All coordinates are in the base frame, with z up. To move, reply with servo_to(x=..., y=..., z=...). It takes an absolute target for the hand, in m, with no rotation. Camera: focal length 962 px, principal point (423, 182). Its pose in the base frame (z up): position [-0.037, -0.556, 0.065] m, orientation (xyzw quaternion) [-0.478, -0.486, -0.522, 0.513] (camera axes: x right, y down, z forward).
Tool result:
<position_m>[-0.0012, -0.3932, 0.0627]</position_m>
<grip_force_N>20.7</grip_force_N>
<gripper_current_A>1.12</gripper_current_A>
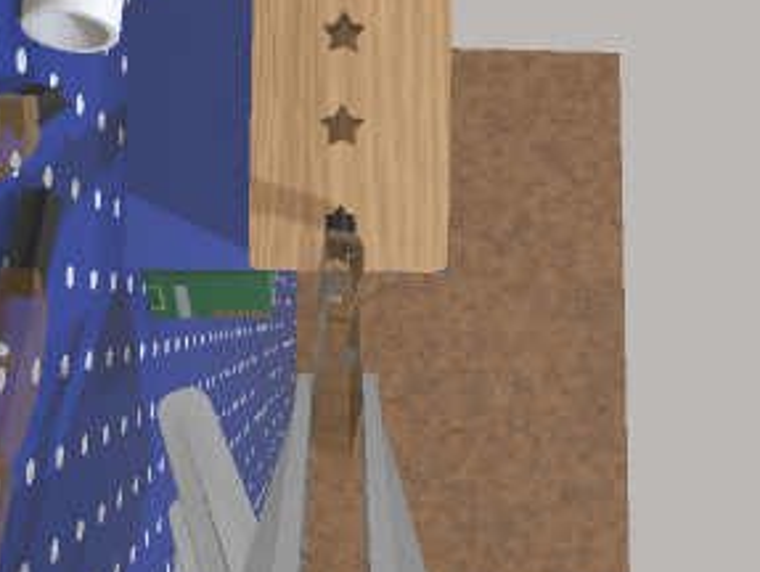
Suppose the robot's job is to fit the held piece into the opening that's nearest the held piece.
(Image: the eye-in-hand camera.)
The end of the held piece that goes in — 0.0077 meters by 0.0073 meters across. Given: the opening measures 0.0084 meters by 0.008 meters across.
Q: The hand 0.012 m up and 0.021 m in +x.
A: servo_to(x=0.0198, y=-0.3932, z=0.0747)

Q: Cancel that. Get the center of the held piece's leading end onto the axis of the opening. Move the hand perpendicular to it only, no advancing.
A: servo_to(x=-0.0013, y=-0.3932, z=0.0627)
